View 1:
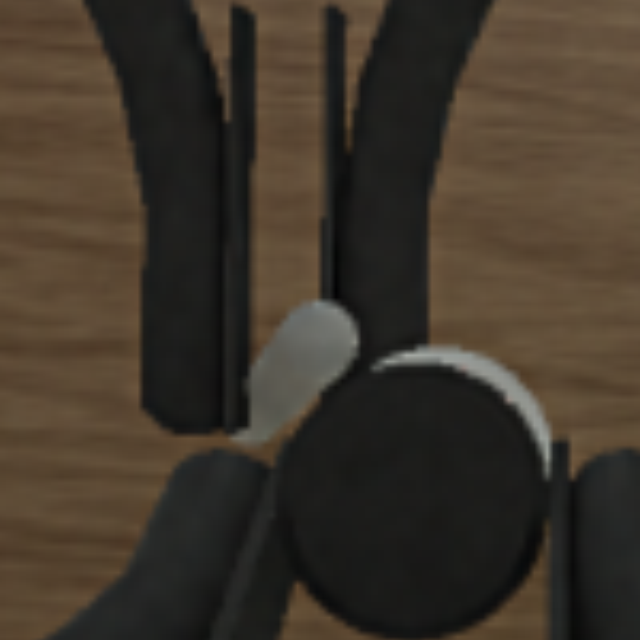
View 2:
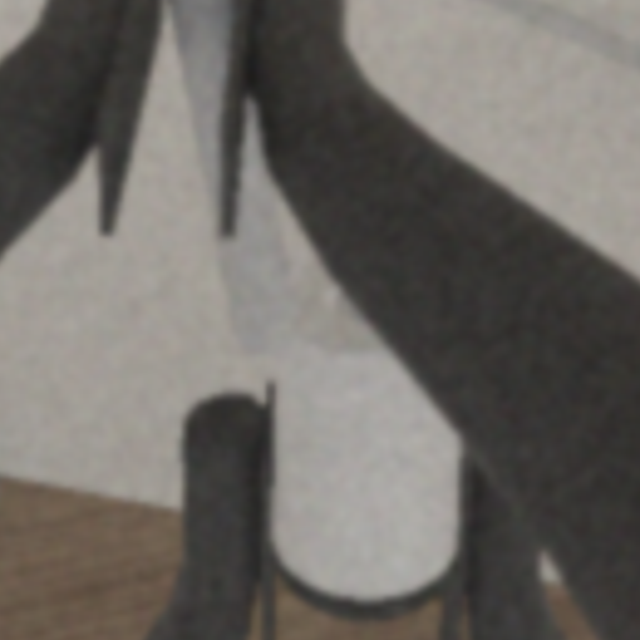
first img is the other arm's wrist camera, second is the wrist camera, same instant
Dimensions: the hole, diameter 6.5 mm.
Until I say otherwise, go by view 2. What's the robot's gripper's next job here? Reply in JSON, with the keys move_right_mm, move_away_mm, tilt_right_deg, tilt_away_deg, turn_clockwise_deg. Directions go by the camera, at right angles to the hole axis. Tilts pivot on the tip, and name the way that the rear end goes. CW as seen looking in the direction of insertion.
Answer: {"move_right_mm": 8.0, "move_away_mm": 8.8, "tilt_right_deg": 12, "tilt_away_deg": -9, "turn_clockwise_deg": 0}
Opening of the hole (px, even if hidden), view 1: [437, 465]
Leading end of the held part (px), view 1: [322, 336]
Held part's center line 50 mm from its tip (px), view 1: [263, 403]
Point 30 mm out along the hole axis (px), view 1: [459, 433]
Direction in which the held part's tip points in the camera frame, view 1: [0.21, -0.26, -0.94]
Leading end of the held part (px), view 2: [272, 354]
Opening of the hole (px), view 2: [370, 298]
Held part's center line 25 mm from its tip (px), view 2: [212, 50]
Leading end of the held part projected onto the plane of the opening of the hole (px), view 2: [272, 357]
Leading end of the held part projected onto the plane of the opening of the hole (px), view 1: [321, 336]
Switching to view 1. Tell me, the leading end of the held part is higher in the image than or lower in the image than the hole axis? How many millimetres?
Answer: Higher, 8.8 mm
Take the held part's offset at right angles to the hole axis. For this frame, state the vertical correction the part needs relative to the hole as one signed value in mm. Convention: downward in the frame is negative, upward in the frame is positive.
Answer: -8.8 mm
